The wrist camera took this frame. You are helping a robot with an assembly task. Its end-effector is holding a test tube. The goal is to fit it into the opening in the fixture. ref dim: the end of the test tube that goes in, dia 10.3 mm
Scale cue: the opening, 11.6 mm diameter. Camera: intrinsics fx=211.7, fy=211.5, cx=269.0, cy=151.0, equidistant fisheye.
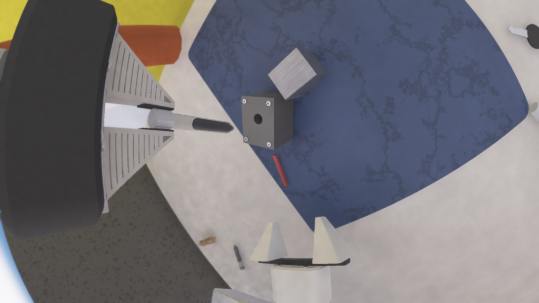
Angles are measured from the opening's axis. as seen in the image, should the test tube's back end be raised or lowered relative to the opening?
it should be lowered.
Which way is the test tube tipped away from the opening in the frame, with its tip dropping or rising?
dropping
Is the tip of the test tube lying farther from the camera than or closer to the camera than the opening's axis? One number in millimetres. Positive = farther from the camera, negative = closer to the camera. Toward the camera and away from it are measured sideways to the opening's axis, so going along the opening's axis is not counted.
+0.4
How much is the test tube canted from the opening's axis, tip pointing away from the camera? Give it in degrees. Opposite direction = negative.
+15
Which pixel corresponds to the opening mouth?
(258, 119)
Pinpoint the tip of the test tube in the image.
(232, 128)
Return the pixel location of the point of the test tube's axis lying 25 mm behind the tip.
(215, 126)
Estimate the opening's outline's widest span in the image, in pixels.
11
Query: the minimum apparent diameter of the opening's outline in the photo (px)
8
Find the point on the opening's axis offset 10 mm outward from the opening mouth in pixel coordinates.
(252, 121)
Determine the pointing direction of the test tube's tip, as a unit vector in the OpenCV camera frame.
[0.42, -0.02, 0.91]
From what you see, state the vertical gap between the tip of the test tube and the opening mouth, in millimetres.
38.2
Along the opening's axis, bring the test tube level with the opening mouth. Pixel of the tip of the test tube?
(258, 119)
